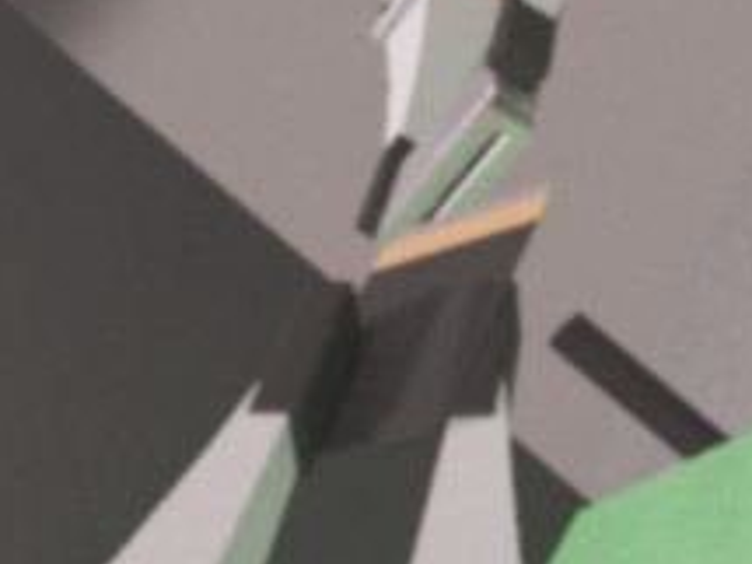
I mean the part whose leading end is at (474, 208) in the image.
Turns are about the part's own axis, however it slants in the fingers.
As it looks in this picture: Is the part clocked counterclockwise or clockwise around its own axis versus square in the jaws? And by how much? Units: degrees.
24° counterclockwise
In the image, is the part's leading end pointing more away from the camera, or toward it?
away
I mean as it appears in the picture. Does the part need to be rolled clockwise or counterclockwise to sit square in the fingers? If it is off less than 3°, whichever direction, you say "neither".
clockwise
